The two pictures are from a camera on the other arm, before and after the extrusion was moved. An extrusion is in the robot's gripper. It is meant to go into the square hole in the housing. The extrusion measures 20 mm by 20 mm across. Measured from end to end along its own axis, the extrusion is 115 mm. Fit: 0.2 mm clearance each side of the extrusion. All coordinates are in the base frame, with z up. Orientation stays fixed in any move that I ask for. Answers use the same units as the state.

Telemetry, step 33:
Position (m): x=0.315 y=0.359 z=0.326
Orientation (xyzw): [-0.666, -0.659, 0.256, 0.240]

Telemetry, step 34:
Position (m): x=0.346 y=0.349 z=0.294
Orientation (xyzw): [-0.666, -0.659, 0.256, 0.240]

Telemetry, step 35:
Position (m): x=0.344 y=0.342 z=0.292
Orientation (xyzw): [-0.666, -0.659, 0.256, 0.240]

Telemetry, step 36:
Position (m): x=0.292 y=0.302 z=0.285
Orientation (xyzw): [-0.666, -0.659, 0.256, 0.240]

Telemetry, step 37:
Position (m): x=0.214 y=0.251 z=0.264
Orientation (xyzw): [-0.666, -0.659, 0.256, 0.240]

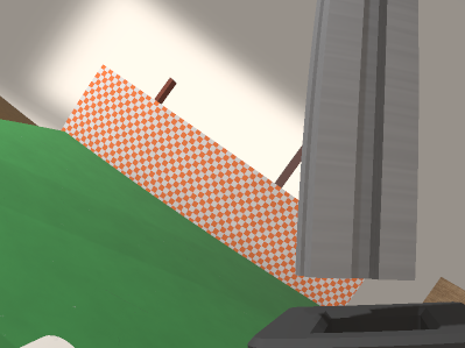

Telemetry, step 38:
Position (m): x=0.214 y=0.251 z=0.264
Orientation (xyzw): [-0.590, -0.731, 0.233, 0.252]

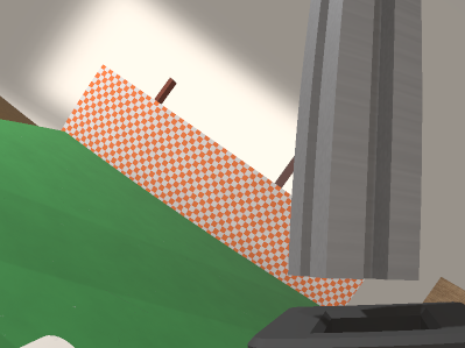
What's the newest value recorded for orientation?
[-0.590, -0.731, 0.233, 0.252]
